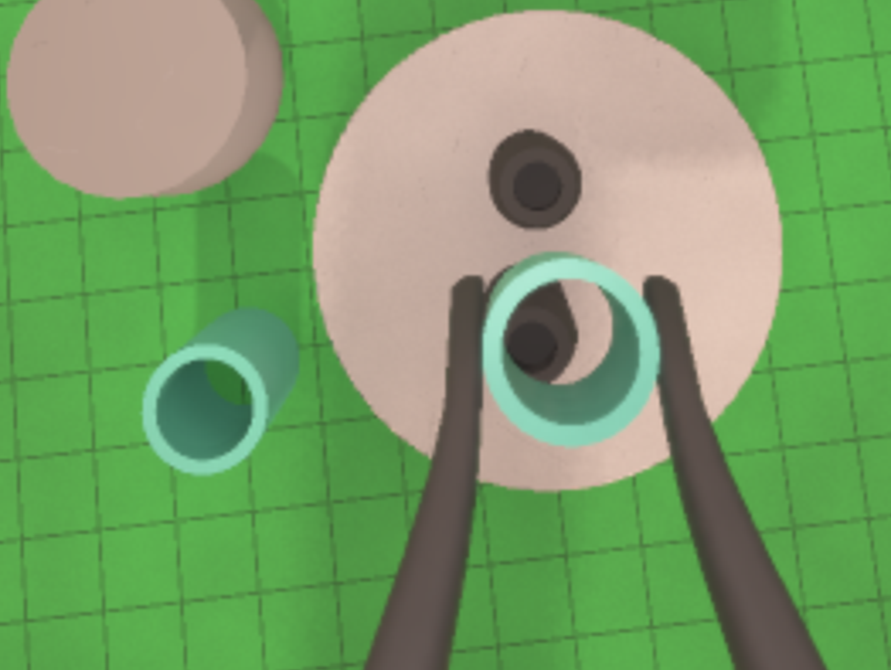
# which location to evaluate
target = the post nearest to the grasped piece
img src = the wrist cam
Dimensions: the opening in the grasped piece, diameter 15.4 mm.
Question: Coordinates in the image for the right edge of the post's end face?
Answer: (570, 347)

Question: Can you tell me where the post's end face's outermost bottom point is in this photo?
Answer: (532, 388)

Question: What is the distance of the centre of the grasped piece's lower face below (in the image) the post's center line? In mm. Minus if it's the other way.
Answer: -6.2

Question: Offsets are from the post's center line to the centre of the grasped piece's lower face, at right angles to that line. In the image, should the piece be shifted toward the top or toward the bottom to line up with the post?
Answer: Toward the bottom

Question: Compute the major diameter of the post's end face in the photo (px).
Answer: 81 px

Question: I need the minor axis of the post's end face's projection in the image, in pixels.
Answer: 77 px

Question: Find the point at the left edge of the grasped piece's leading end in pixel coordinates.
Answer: (485, 324)

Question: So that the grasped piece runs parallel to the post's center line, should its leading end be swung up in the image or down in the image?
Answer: up

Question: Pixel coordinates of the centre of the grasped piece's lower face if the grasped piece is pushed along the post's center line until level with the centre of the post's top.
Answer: (550, 304)

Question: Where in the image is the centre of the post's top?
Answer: (532, 347)
